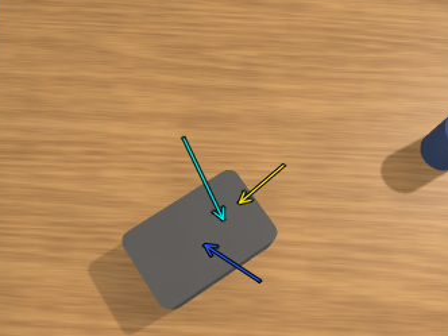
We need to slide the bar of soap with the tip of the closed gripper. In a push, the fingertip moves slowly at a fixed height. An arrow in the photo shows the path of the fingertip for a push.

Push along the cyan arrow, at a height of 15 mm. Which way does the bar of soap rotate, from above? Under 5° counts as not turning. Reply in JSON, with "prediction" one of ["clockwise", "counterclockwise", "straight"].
{"prediction": "clockwise"}
